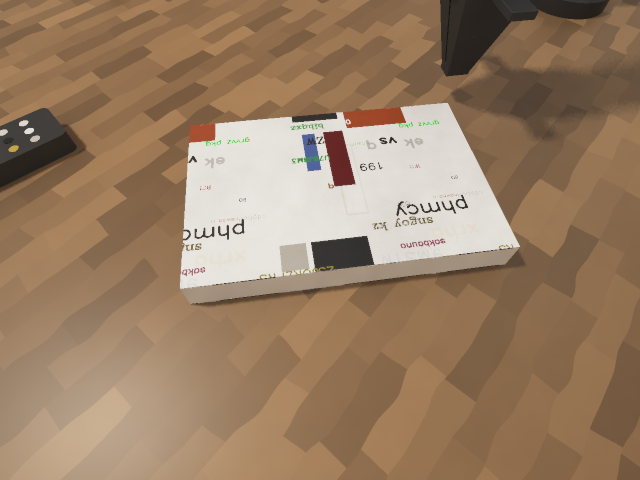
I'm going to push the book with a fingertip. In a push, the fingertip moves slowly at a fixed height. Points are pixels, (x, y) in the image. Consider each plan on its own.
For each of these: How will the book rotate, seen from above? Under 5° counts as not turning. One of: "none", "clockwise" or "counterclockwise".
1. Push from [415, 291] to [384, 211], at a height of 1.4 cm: counterclockwise
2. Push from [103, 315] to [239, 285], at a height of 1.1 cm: counterclockwise
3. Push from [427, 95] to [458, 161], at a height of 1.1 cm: clockwise
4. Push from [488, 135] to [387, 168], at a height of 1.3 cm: none
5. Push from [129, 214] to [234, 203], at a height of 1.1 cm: none
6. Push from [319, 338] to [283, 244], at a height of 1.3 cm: clockwise
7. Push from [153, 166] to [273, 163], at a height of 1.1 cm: clockwise
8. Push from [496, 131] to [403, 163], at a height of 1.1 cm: none
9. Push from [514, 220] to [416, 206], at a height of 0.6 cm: none
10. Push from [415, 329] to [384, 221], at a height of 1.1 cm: counterclockwise
